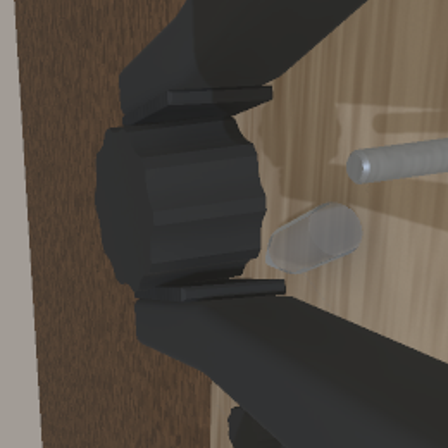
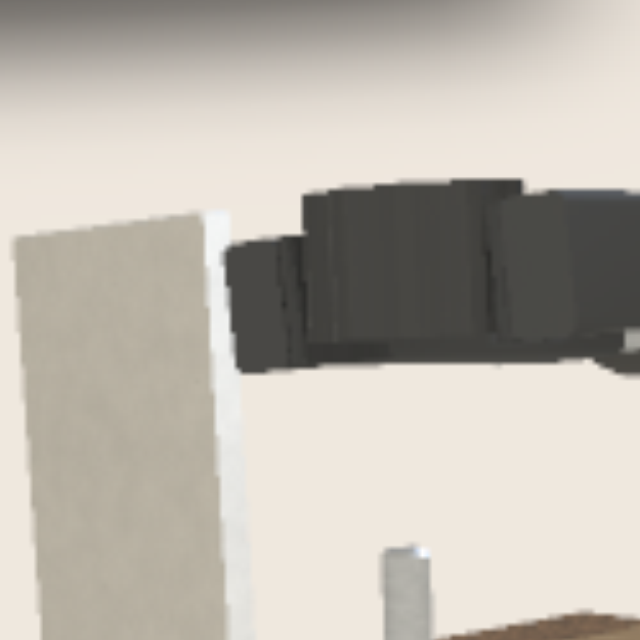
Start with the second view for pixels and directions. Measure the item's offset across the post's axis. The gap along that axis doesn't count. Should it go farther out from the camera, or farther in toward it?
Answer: Farther in toward the camera, 1 mm.

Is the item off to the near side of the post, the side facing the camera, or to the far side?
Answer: far

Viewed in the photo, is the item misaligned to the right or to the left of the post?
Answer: Right

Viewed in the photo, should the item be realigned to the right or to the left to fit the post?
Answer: Left

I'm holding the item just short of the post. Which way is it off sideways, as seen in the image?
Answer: Right.
